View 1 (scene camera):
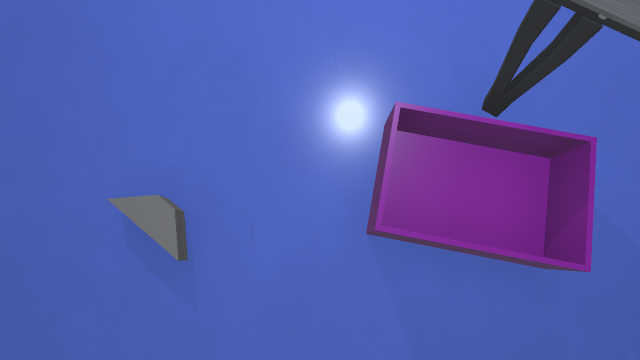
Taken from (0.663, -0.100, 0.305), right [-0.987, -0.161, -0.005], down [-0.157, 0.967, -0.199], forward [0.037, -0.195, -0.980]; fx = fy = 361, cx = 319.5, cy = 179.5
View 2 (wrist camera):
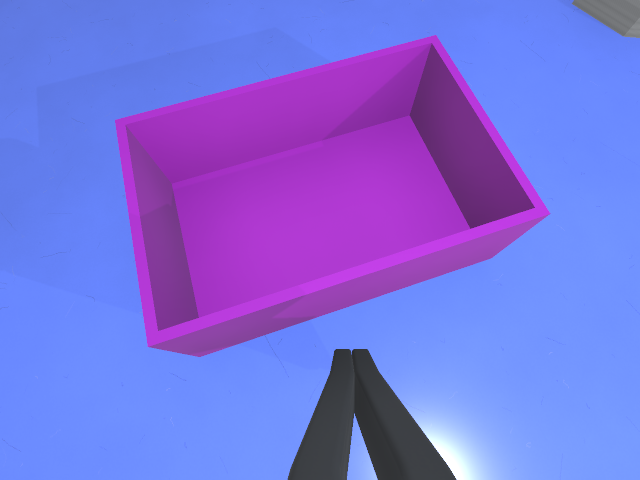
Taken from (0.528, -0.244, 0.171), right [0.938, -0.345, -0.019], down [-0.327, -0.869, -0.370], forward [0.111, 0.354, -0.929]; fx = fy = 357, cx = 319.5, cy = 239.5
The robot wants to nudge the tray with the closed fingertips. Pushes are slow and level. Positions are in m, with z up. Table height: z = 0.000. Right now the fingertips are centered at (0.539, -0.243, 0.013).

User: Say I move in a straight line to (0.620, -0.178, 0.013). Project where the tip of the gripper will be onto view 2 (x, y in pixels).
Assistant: (450, 183)

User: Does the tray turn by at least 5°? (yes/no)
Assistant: yes
